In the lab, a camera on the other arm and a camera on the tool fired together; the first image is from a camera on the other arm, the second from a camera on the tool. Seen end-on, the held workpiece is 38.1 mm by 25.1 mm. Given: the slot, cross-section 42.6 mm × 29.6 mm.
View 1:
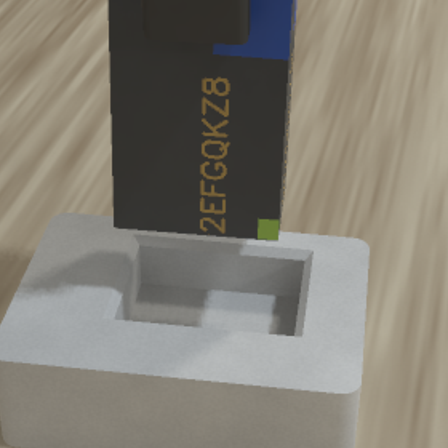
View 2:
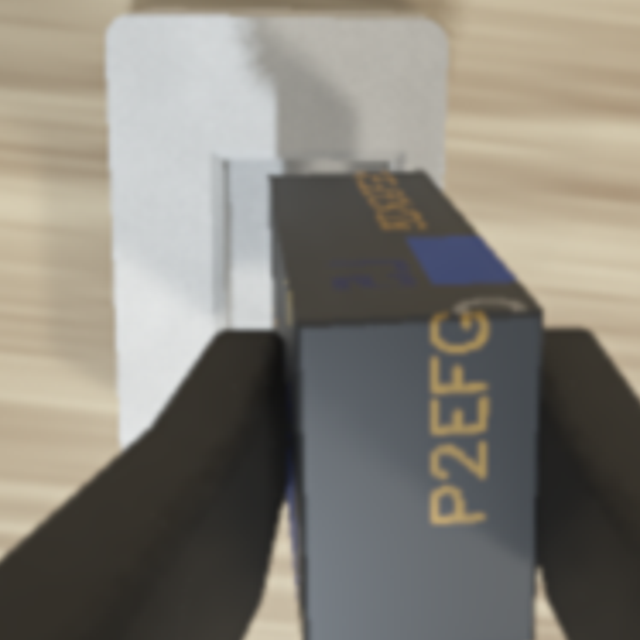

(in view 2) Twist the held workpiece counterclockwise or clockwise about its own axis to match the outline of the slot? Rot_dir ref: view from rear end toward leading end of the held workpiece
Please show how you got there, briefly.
Across its leading end, its midline runs from (275, 289) to (420, 283)
Matched to the slot, that would run from (275, 287) to (420, 285)
So it's rolled about 2° counterclockwise
Answer: Clockwise
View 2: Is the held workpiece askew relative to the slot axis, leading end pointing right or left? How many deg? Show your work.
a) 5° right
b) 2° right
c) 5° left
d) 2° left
Leading end at (348, 286)
50 mm back along its center line: (387, 398)
If it were straight, that would be at (350, 396)
The difference has a component of 37.0 px right
At about 8.08 px/mm, that's 37.0 / 8.08 = 4.6 mm
Its rear end leans asin(4.6 / 50) = 5° that way, so its leading end points left
Answer: c
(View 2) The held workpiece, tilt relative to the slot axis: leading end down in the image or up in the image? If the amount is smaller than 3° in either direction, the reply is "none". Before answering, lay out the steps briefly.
Leading end at (348, 286)
50 mm back along its center line: (387, 398)
If it were straight, that would be at (350, 396)
The difference has a component of 3.5 px down in the image
At about 7.6 px/mm, that's 3.5 / 7.6 = 0.5 mm
Its rear end leans asin(0.5 / 50) = 1° that way, so its leading end points up in the image
Answer: none
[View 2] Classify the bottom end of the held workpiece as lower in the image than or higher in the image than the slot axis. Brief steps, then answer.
Leading end at (348, 286), slot at (307, 280)
Gap along the axis ≈ 16.5 mm
Pushed straight in, it lands at (347, 261)
Its miss has a component of 19.0 px up in the image
Scale that way ≈ 5.45 px/mm
Offset = 19.0 / 5.45 = 3.5 mm
Answer: Higher
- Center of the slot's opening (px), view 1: (213, 282)
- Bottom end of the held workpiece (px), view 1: (202, 209)
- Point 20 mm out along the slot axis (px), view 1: (213, 215)
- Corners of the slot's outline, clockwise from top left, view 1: (139, 239), (305, 254), (294, 330), (113, 313)
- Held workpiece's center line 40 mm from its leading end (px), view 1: (205, 53)
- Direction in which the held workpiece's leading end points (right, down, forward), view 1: [-0.05, 0.87, 0.50]
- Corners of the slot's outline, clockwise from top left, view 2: (222, 160), (393, 162), (388, 393), (225, 392)
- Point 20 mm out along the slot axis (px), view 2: (304, 313)
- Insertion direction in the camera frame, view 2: [-0.03, -0.25, 0.97]
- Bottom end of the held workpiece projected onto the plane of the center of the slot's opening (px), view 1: (203, 263)
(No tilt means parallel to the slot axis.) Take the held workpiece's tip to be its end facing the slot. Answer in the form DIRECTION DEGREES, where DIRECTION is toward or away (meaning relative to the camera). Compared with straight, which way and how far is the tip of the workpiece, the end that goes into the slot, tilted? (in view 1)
toward 5
